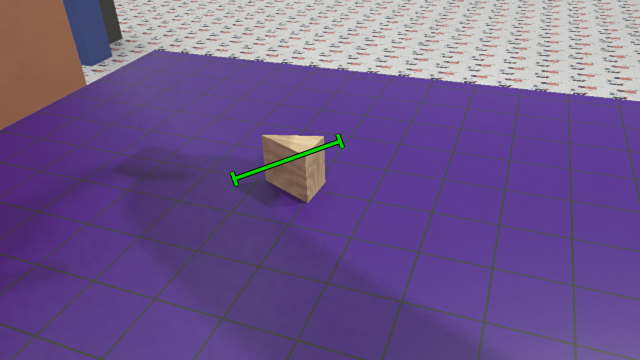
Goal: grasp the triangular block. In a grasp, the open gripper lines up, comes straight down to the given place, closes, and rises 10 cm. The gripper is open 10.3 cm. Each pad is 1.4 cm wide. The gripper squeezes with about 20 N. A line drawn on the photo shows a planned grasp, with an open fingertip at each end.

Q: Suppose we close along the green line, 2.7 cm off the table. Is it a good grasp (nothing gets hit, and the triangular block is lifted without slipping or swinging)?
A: Yes
